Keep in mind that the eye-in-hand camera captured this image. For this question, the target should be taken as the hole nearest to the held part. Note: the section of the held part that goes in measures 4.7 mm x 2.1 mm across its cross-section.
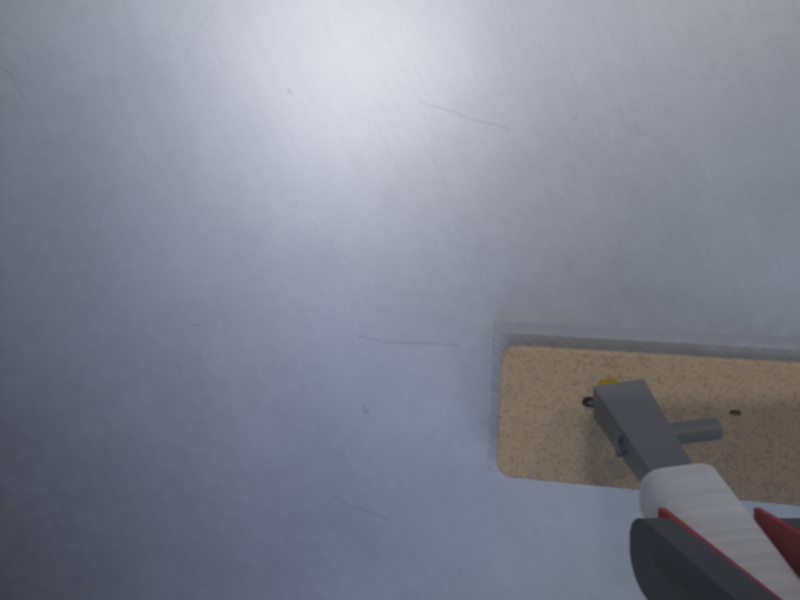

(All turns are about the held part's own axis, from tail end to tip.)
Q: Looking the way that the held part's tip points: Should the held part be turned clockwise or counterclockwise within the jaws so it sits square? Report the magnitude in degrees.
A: 9.8° clockwise

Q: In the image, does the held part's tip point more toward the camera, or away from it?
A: Away
